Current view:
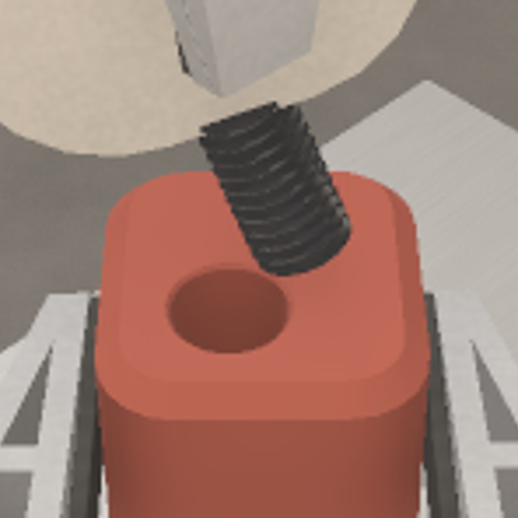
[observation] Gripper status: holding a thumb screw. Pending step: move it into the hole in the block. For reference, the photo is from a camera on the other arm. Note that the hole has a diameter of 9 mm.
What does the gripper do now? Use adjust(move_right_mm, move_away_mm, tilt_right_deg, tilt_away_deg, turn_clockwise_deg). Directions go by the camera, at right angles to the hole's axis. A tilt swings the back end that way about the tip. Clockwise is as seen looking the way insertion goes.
adjust(-5.7, -3.6, 21, -9, 0)
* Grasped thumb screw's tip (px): (304, 245)
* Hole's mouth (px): (229, 306)
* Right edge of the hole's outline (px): (289, 306)
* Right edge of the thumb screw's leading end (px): (352, 229)
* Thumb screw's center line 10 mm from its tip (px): (256, 138)
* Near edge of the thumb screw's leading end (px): (303, 275)
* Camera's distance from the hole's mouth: 13.8 cm
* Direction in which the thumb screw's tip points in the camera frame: [0.38, 0.82, 0.43]
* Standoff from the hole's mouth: 2.9 mm
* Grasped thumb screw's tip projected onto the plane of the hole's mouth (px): (304, 273)
